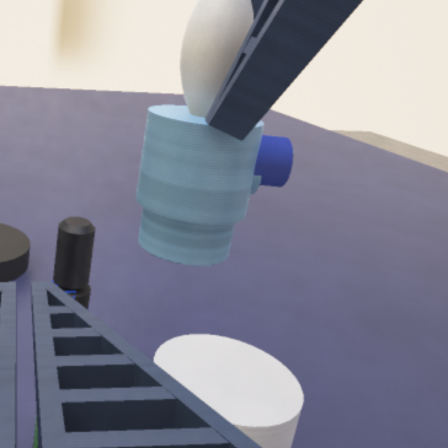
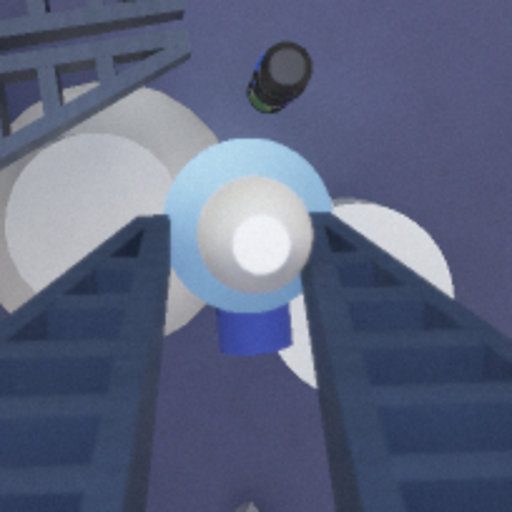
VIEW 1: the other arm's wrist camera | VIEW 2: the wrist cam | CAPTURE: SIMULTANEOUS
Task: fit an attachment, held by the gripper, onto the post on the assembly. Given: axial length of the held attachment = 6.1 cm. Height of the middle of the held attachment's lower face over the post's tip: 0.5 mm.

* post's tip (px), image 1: (77, 221)
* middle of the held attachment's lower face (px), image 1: (182, 247)
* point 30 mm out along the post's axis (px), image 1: (90, 106)
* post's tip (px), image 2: (287, 66)
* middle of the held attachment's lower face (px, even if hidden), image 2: (239, 210)
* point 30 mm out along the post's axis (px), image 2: (299, 49)
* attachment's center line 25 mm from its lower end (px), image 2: (246, 221)
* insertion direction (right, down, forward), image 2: [-0.05, 0.10, 0.99]
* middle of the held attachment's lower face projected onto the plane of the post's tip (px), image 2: (239, 210)
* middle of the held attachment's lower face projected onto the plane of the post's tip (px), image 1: (182, 249)

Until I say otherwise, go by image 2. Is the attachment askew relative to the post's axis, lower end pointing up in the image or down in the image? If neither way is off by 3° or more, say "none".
none

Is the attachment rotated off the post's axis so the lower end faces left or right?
left

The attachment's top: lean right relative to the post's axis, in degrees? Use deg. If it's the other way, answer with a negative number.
2

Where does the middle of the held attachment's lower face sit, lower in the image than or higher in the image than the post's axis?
lower
